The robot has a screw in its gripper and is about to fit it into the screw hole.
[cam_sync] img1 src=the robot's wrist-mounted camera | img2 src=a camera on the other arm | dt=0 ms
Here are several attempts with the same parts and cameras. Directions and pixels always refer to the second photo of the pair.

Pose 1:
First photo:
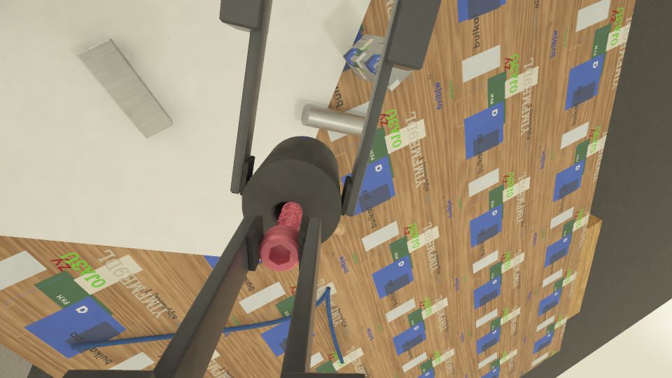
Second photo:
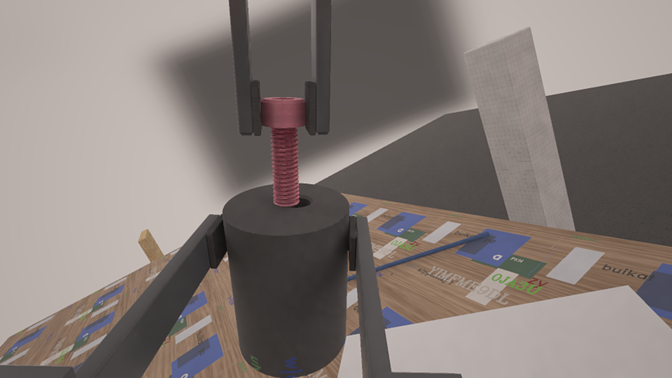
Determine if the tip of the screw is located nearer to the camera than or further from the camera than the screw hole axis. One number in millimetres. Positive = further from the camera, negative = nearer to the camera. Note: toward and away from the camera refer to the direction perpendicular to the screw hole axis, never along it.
-1.7
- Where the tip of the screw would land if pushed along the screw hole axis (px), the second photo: (286, 203)

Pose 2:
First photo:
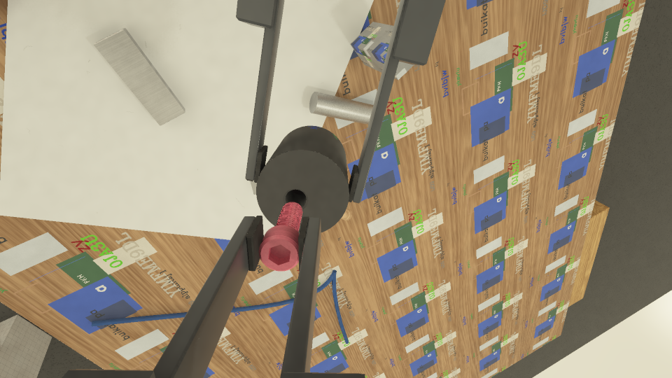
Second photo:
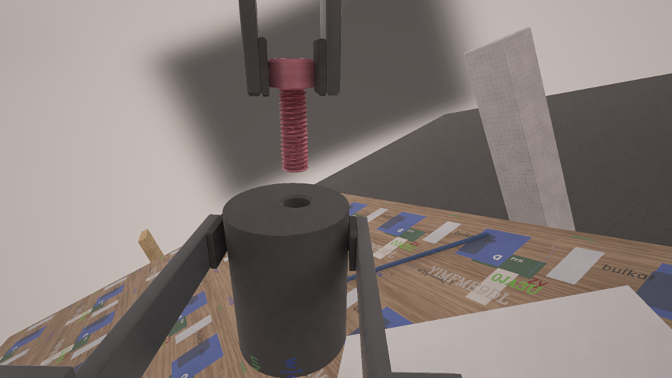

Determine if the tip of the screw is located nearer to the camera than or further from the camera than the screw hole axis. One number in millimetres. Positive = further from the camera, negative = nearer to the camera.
0.0
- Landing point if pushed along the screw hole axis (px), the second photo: (296, 200)

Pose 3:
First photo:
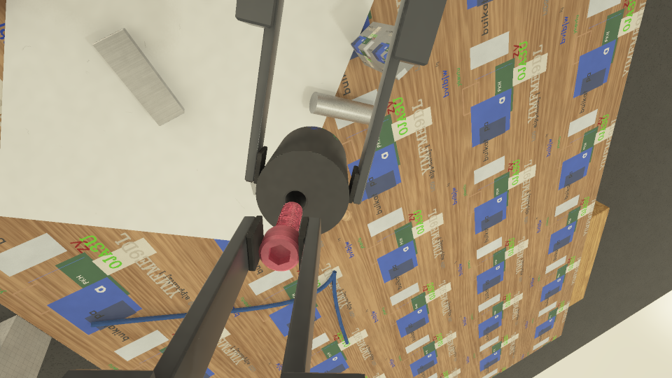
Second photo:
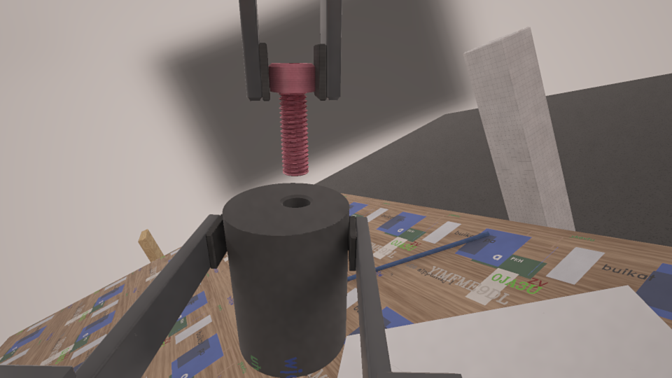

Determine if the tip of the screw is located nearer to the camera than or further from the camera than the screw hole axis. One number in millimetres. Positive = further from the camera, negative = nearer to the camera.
-0.1
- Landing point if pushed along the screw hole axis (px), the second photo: (296, 200)

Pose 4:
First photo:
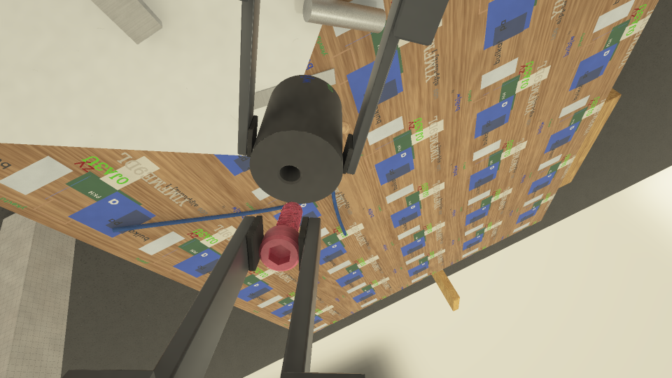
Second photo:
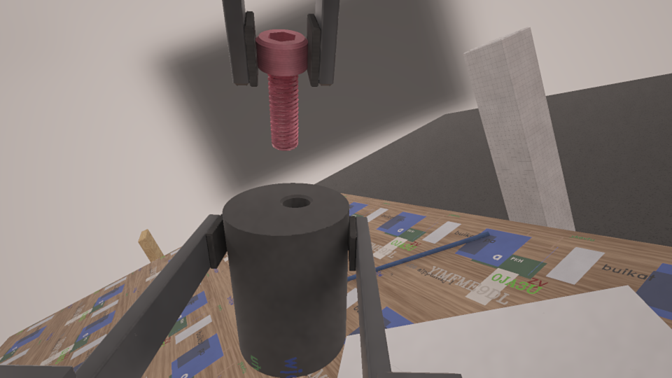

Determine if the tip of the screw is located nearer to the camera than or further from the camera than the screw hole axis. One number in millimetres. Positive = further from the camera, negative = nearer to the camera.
+4.0
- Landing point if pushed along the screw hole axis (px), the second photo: (287, 197)
